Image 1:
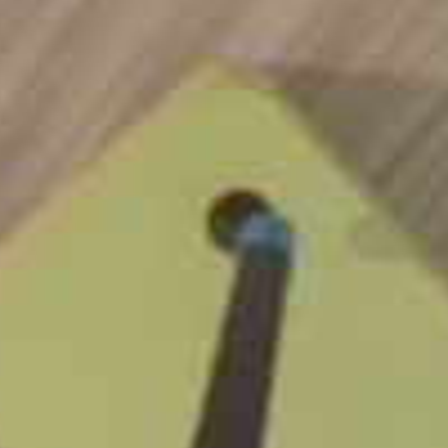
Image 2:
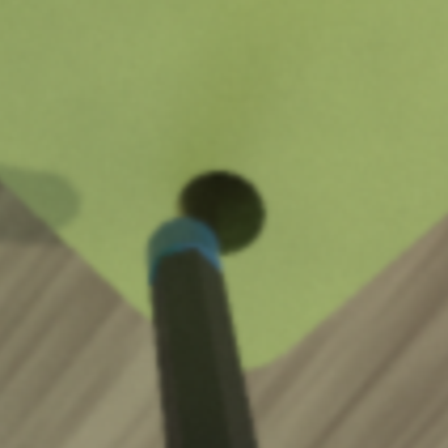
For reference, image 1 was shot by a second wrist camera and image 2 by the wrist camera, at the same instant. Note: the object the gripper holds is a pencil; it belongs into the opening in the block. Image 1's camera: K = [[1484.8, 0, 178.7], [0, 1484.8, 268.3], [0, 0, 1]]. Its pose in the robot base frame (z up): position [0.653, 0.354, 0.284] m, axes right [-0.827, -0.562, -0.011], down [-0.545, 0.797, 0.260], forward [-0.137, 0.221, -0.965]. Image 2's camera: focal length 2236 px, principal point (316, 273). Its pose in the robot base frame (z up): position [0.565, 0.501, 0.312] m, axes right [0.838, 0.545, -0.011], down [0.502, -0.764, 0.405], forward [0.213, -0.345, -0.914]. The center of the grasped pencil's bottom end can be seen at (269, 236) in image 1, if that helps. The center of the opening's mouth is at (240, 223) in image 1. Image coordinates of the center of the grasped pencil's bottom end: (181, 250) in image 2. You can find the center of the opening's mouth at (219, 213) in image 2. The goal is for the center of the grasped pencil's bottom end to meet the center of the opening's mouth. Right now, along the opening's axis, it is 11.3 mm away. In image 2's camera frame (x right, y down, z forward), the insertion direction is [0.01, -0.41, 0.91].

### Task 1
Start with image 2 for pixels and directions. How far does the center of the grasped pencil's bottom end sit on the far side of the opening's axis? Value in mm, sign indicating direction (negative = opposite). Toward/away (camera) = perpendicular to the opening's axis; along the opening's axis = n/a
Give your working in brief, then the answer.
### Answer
Image 2: leading end at (181, 250), opening at (219, 213)
Image 1: leading end at (269, 236), opening at (240, 223)
Let g be the gap along the axis, d the offset away from image 2's camera, and s the offset to the right in image 2
s ≈ -4.2 mm
In image 2 it looks 5.3 mm out along the axis: 0.38 g + 0.92 d + 0.02 s = 5.3
In image 1 it looks 2.8 mm out along the axis: 0.23 g - 0.93 d - 0.3 s = 2.8
Solving: g = 11.4 mm, d = 1.2 mm
Answer: 1.2
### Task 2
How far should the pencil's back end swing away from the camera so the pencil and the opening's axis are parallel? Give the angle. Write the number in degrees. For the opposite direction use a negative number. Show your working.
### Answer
If it were straight, the pencil would be seen about 24° from end-on
It's seen about 17° from end-on
Its back end leans 24 - 17 = 7° nearer to the camera, so its leading end points further from the camera
Answer: 7
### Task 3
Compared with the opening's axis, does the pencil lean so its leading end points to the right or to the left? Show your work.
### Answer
Leading end at (181, 250)
50 mm back along its center line: (202, 389)
If it were straight, that would be at (151, 436)
The difference has a component of 44.0 px to the right
At about 9.32 px/mm, that's 44.0 / 9.32 = 4.7 mm
Its back end leans asin(4.7 / 50) = 5° that way, so its leading end points to the left
Answer: Left
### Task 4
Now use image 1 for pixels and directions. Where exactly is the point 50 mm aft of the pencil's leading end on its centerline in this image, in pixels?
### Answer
(242, 365)
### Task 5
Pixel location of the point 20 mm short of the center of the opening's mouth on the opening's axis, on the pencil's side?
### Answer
(244, 252)
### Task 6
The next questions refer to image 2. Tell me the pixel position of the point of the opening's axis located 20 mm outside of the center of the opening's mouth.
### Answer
(211, 275)
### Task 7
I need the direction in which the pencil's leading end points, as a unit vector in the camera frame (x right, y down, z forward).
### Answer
[-0.10, -0.30, 0.95]
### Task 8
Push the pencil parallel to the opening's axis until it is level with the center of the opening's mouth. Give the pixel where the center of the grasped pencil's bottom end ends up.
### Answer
(187, 216)
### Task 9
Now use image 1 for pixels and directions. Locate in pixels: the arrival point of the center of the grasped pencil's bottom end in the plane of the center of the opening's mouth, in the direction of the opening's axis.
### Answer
(266, 221)
